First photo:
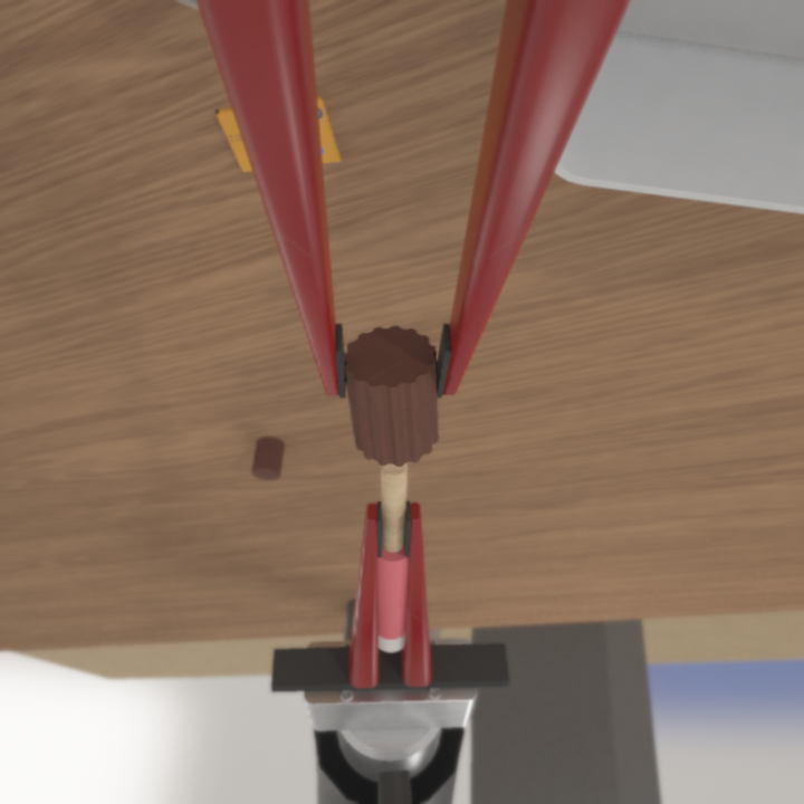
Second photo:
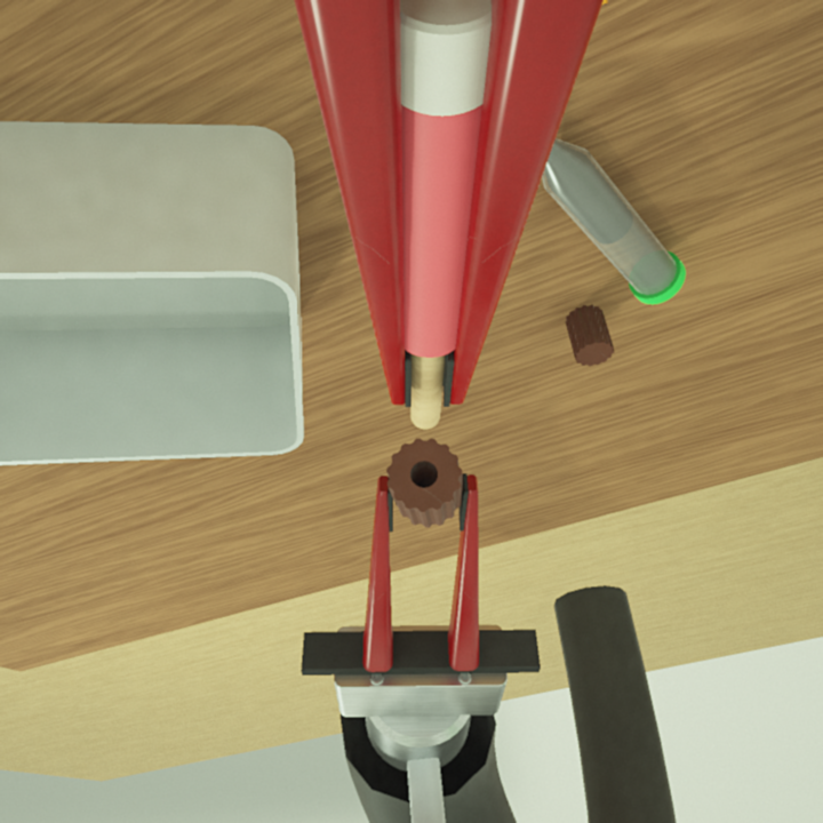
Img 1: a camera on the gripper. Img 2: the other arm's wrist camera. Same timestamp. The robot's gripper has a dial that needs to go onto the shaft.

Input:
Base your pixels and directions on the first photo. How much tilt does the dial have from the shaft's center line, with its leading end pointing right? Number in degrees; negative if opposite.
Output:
4

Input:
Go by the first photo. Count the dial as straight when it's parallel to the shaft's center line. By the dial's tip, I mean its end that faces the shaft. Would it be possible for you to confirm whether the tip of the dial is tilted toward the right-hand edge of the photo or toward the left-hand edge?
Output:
It is tilted toward the right-hand edge.

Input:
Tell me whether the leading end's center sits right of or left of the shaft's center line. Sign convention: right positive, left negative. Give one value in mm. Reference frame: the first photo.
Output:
0

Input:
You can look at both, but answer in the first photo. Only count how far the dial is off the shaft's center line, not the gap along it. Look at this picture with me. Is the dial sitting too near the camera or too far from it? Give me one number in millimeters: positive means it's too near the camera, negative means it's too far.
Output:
+6 mm

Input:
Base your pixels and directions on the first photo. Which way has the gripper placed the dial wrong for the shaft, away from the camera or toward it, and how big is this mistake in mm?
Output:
Toward the camera, 6 mm.

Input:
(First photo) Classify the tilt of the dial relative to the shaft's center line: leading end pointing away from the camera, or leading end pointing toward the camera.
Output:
Toward

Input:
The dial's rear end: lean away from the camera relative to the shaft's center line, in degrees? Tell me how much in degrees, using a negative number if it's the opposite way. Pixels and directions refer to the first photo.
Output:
6
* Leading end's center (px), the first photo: x=396, y=434
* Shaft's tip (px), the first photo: x=394, y=466
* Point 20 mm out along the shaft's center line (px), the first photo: x=395, y=417
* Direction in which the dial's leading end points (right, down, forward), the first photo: [0.05, 0.71, 0.70]
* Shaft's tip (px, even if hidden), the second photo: x=425, y=416
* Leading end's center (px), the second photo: x=424, y=474
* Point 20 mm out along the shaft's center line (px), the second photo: x=423, y=448
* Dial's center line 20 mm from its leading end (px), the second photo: x=427, y=490
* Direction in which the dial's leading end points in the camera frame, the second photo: [-0.07, -0.31, -0.95]
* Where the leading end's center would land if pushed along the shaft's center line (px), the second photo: x=425, y=441
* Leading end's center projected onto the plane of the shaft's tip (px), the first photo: x=395, y=487

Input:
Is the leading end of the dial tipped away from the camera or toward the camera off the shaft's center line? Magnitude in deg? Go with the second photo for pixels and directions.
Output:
Toward, 7°

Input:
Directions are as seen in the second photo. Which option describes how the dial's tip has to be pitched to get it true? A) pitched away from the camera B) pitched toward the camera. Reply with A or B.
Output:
A
